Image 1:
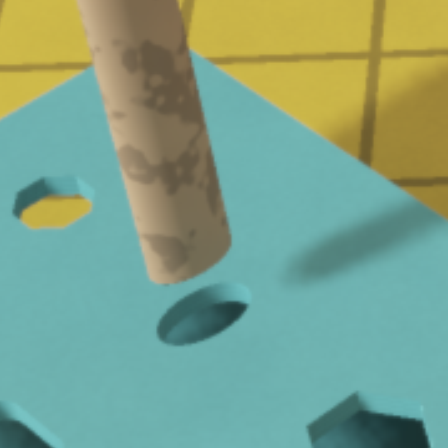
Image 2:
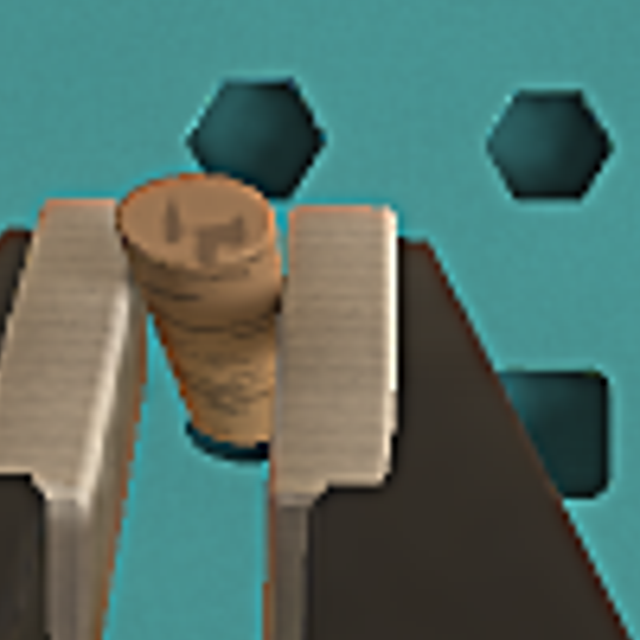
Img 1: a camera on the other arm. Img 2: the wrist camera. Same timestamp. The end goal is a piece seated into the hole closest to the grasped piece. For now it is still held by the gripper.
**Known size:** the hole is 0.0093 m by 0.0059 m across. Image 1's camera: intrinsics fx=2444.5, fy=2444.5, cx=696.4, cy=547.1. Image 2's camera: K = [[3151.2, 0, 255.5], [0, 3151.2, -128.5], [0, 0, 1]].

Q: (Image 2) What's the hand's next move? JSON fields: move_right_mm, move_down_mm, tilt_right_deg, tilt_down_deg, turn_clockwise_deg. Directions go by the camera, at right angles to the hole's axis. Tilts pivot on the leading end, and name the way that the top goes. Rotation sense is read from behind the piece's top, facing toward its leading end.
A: {"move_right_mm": 0.0, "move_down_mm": 0.1, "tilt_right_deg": 0, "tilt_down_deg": 0, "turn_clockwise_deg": 0}
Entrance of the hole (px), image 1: (204, 313)
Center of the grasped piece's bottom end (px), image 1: (191, 259)
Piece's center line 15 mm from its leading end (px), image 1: (157, 120)
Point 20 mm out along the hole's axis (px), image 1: (160, 133)
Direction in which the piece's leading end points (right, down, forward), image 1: [0.03, 0.66, 0.75]
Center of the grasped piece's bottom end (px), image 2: (243, 411)
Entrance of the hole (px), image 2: (246, 423)
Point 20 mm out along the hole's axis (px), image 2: (237, 385)
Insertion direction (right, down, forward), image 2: [0.03, 0.30, 0.95]
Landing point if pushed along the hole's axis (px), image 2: (246, 422)
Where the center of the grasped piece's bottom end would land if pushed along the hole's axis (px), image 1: (204, 313)
